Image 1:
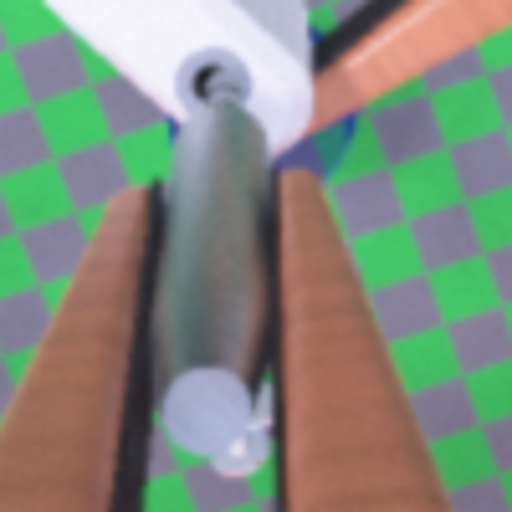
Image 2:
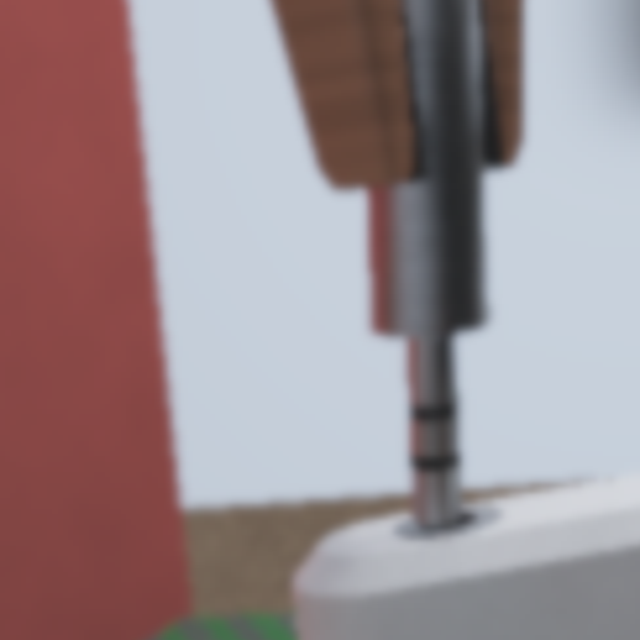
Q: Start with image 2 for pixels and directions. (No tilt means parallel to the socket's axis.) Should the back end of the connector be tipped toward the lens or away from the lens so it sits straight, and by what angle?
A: Away from the lens, 4°

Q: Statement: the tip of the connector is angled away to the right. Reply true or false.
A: false

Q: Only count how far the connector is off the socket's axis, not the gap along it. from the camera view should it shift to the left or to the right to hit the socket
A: to the right

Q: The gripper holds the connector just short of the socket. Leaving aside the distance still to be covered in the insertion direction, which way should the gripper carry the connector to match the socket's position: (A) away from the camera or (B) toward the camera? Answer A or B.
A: A

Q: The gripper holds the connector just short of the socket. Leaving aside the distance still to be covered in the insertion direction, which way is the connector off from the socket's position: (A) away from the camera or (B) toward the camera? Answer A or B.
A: B

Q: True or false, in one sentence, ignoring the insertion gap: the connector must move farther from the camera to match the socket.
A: True, it must move farther from the camera.
